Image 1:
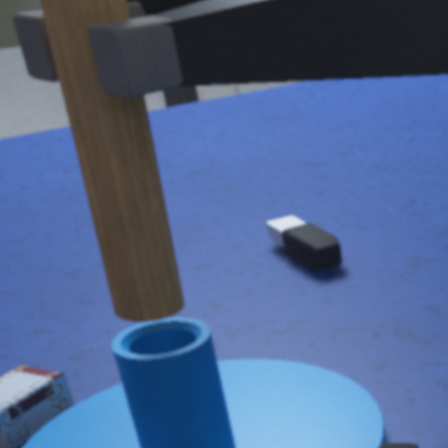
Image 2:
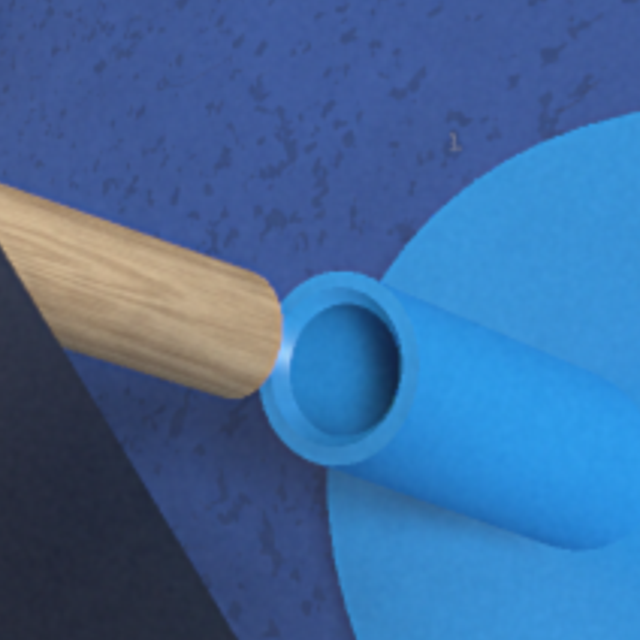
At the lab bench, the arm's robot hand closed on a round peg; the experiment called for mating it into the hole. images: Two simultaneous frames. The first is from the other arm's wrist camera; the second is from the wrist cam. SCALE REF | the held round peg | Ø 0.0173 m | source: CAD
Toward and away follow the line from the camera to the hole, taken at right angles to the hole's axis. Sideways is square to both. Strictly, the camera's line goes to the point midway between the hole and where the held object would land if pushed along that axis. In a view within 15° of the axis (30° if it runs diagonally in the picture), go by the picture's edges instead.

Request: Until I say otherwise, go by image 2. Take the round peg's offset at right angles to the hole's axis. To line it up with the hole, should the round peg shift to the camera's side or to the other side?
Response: the camera's side
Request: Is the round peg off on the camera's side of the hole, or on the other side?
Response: the other side
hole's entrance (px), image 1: [161, 337]
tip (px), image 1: [150, 307]
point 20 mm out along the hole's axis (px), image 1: [144, 270]
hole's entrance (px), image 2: [332, 364]
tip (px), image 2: [234, 332]
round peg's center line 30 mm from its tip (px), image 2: [47, 270]
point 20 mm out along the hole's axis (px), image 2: [216, 319]
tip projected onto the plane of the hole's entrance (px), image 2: [299, 358]
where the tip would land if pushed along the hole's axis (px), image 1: [159, 346]
